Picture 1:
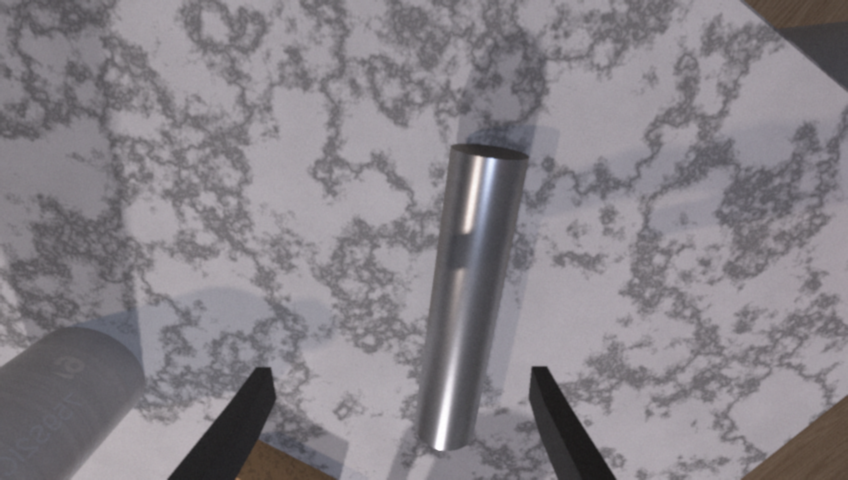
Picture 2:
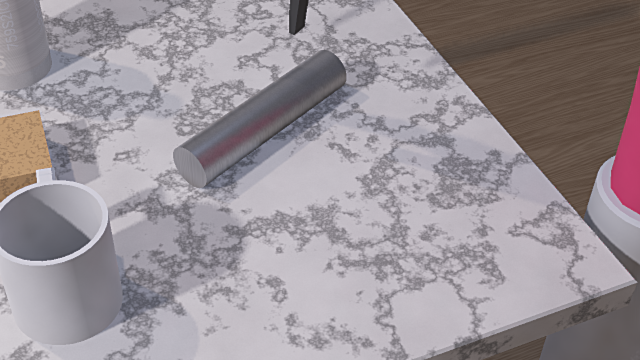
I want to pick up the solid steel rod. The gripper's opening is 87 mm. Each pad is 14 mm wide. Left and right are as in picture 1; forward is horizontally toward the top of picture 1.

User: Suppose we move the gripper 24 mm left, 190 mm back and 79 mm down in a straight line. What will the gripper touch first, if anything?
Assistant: The sponge
